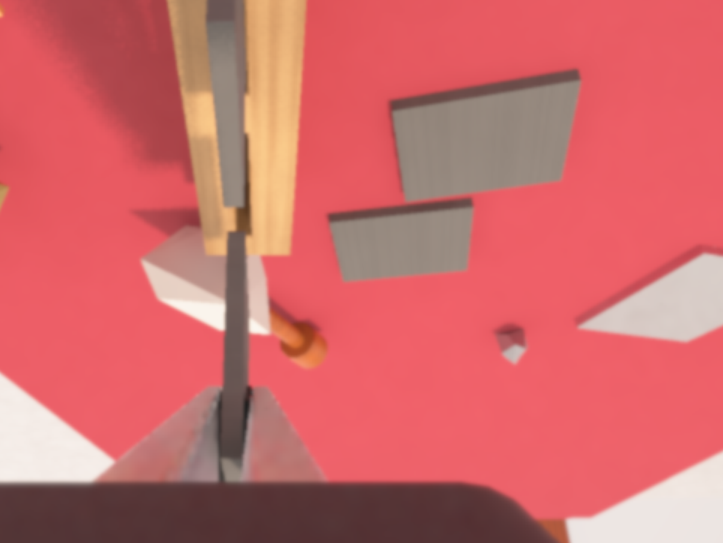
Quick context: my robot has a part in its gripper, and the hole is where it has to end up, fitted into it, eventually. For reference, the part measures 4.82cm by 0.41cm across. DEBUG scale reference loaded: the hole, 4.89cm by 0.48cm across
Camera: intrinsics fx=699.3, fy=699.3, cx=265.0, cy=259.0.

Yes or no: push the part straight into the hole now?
Yes. It's lined up and straight, so guide it straight in.
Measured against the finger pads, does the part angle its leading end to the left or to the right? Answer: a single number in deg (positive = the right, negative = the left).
0
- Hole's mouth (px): (241, 191)
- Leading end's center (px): (239, 280)
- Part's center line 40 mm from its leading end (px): (236, 437)
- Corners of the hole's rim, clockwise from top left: (228, 134), (248, 134), (251, 237), (235, 237)
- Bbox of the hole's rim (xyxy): [228, 134, 251, 237]
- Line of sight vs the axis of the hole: 56 degrees
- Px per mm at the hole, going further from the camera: 2.1
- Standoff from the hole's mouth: 26.9 mm
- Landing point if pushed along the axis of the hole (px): (241, 191)
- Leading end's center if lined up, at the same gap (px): (239, 279)
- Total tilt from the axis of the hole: 0 degrees
